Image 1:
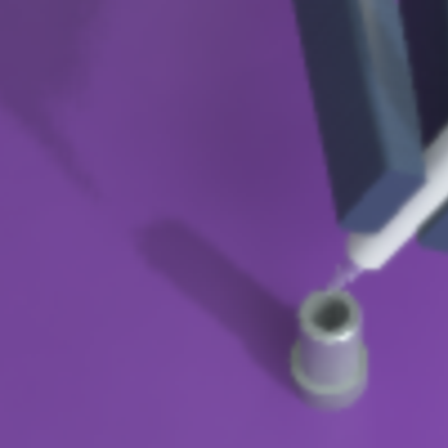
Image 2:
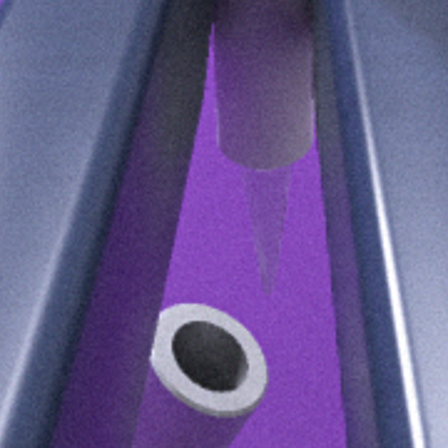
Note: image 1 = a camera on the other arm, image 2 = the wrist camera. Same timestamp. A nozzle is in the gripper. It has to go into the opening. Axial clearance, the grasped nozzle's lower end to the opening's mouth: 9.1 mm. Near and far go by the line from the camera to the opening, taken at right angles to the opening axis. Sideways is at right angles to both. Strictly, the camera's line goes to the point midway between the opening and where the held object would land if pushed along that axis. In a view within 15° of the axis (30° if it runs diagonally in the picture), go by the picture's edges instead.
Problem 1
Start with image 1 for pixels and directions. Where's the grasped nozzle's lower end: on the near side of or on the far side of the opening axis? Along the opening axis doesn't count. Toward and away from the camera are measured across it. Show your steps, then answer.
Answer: Image 1: tip at (322, 296), opening at (329, 313)
Image 2: tip at (268, 290), opening at (210, 356)
Let g be the gap along the axis, d the offset away from image 1's camera, and s the offset to the right in image 1
s ≈ -1.7 mm
In image 1 it looks 3.4 mm out along the axis: 0.53 g + 0.85 d = 3.4
In image 2 it looks 8.0 mm out along the axis: 0.72 g - 0.66 d - 0.21 s = 8.0
Solving: g = 9.1 mm, d = -1.7 mm
Final answer: Near side
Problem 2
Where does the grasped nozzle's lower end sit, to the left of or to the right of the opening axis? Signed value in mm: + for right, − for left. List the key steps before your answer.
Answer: Tip at (322, 296), opening at (329, 313)
Gap along the axis ≈ 9.1 mm
Pushed straight in, it lands at (321, 320)
Its miss has a component of 7.8 px left
Scale that way ≈ 4.75 px/mm
Offset = 7.8 / 4.75 = 1.6 mm
Final answer: -1.6
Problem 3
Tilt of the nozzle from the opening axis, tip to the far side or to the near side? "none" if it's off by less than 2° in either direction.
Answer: none
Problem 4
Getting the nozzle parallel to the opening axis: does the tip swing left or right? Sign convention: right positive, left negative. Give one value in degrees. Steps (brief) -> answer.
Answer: Tip at (322, 296)
30 mm back along its center line: (393, 220)
If it were straight, that would be at (323, 212)
The difference has a component of 70.3 px right
At about 5.15 px/mm, that's 70.3 / 5.15 = 13.7 mm
Its top leans asin(13.7 / 30) = 27° that way, so its tip points left
Final answer: 27
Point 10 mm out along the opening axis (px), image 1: (330, 287)
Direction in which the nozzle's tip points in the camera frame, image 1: [-0.51, 0.63, 0.59]
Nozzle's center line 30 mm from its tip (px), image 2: (263, 35)
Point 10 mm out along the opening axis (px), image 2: (254, 290)
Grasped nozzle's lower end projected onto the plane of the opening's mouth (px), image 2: (227, 349)
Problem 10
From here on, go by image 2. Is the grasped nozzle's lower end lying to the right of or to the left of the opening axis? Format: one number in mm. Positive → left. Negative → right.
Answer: -1.1
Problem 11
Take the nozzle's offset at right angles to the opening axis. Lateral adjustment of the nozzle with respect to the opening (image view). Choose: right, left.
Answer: Left
